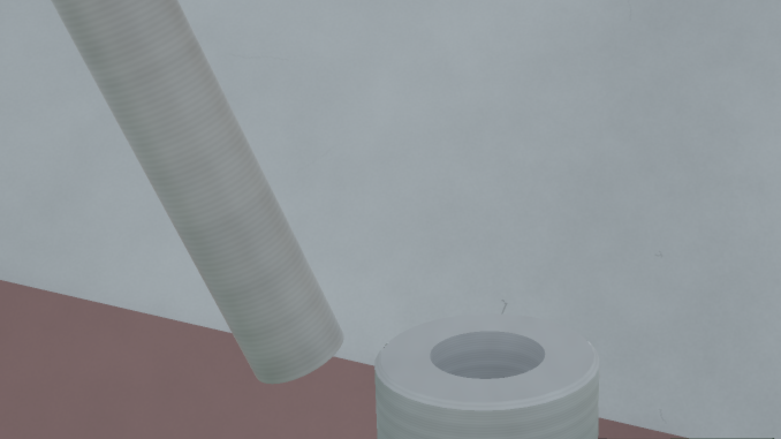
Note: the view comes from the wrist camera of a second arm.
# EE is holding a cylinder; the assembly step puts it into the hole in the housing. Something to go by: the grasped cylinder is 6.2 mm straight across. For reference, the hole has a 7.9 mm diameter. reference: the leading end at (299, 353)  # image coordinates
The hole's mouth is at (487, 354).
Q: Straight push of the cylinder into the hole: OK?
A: Not yet. Swing the cylinder's back end 21 degrees to the right and 6 degrees away from the viewer, pivoting on its leading end. Move the cylinder 12.4 mm to the right and 1.3 mm away from the viewer. Then push it straight in.
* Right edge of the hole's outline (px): (544, 351)
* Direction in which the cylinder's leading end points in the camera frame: [0.33, 0.85, 0.41]
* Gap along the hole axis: 1.3 mm
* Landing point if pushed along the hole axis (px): (300, 371)
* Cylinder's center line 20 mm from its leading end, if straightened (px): (281, 50)
